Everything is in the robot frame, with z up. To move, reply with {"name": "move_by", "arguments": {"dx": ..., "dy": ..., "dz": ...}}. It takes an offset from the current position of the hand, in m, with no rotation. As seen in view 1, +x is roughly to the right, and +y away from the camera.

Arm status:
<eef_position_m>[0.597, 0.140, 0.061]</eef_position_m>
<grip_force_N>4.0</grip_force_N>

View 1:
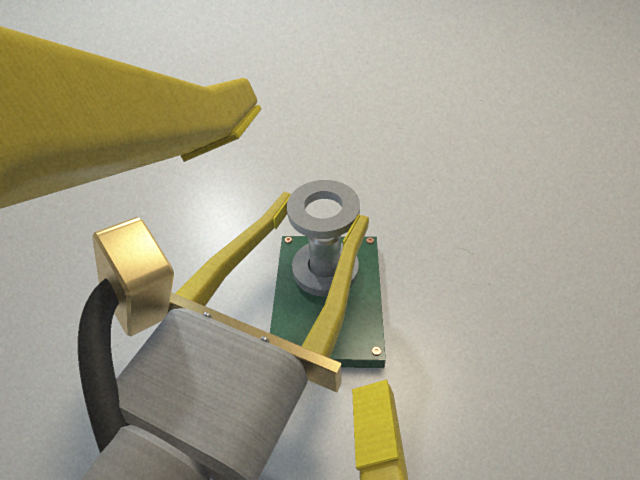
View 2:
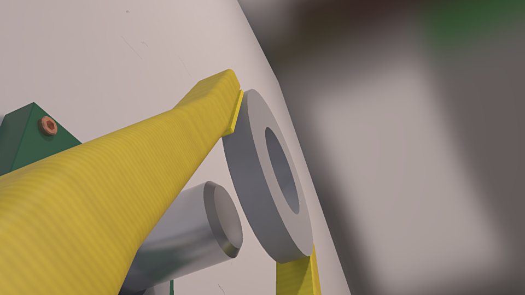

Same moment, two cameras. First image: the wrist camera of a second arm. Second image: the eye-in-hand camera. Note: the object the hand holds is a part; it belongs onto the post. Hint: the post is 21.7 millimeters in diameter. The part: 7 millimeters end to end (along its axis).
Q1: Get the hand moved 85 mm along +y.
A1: {"name": "move_by", "arguments": {"dx": 0.000, "dy": 0.085, "dz": 0.000}}
